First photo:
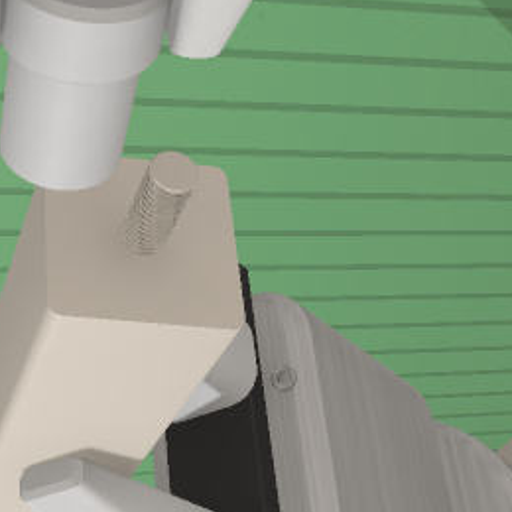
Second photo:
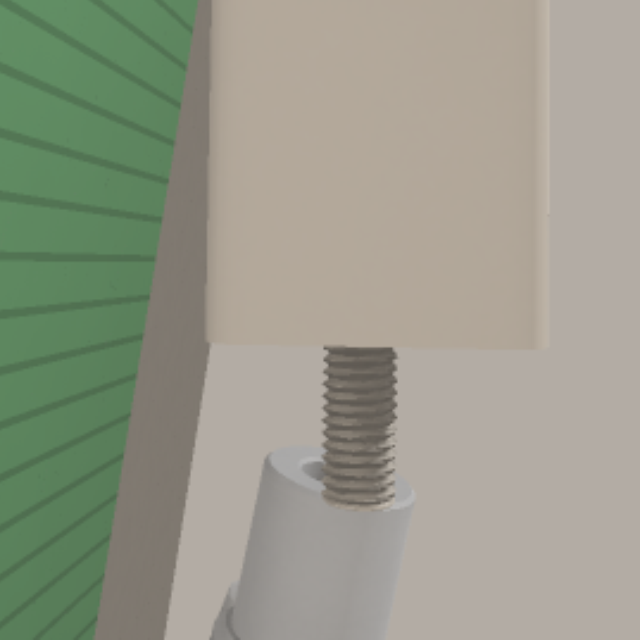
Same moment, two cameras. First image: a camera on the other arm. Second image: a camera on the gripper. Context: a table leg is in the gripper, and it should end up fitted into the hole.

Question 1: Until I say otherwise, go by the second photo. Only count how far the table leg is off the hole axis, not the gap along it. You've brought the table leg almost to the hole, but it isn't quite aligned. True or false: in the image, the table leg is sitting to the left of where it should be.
False

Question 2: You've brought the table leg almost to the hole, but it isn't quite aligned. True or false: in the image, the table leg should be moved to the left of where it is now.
True

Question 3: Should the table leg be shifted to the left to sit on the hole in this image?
Yes

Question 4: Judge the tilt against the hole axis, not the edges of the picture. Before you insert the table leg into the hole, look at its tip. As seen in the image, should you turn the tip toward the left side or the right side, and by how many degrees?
The left side, 11 degrees

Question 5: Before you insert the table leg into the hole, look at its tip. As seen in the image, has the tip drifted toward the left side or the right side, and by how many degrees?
The right side, 11 degrees

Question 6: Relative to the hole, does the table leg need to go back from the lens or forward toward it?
Back from the lens, 13 mm.

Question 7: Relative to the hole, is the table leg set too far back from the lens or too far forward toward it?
Too far forward toward the lens, 13 mm.

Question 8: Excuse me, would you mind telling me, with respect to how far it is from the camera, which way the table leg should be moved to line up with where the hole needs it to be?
Farther from the camera

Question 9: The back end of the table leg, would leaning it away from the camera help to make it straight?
No
